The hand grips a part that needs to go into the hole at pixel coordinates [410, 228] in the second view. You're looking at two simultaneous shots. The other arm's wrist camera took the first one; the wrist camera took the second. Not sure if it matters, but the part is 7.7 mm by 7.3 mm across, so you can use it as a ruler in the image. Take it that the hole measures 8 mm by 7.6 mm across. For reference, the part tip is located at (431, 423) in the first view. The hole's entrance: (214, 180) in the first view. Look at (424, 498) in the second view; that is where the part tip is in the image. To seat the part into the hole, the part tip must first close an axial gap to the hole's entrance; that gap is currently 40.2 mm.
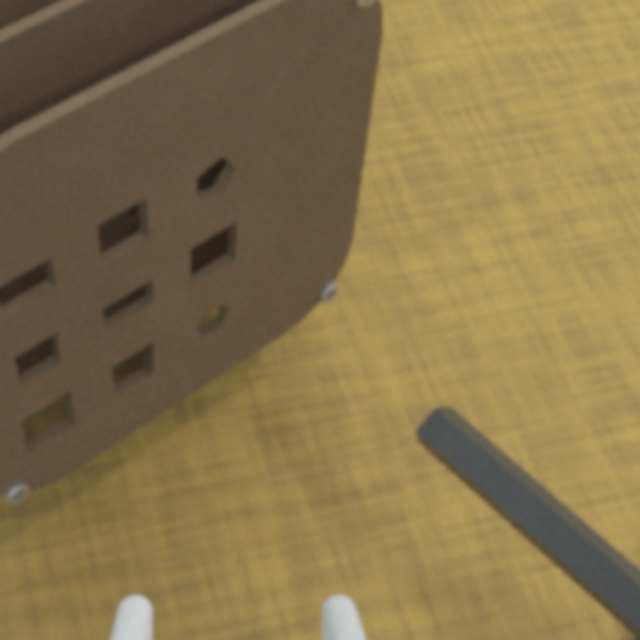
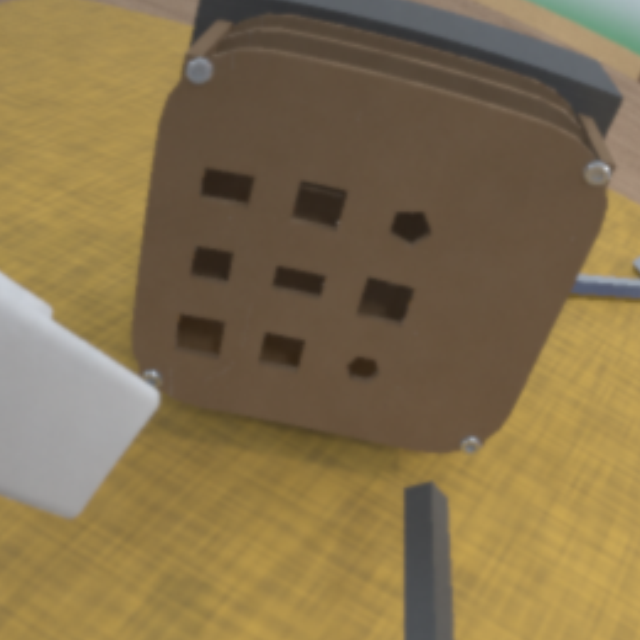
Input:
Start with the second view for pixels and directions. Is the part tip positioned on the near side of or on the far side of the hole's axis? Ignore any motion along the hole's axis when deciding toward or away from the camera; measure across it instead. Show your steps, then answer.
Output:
The second view: tip at (424, 498), hole at (410, 228)
The first view: tip at (431, 423), hole at (214, 180)
Let g be the gap along the axis, d the offset away from the second view's camera, and s the offset to the right in the second view
s ≈ 2.8 mm
In the second view it looks 44.6 mm out along the axis: 0.43 g + 0.91 d - 0.02 s = 44.6
In the first view it looks 50.1 mm out along the axis: 0.84 g + 0.52 d + 0.15 s = 50.1
Solving: g = 40.7 mm, d = 29.9 mm
So: Far side

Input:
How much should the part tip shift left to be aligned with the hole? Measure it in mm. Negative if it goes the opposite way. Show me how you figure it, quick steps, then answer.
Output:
Tip at (424, 498), hole at (410, 228)
Gap along the axis ≈ 40.2 mm
Pushed straight in, it lands at (423, 364)
Its miss has a component of 14.8 px right
Scale that way ≈ 5.31 px/mm
Offset = 14.8 / 5.31 = 2.8 mm
So: 2.8

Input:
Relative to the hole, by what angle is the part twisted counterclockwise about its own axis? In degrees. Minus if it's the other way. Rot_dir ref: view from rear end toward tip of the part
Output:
17

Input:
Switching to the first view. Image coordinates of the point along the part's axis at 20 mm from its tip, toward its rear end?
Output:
(527, 506)

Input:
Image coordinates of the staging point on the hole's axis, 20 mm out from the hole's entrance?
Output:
(304, 259)

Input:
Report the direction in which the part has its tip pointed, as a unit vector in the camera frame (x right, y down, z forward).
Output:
[-0.63, -0.61, 0.48]

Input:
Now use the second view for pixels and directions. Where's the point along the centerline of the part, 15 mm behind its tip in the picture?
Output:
(425, 560)

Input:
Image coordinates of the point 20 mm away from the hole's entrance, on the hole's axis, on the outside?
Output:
(408, 279)

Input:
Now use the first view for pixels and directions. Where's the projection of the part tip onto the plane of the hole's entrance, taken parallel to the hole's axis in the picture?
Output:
(264, 269)
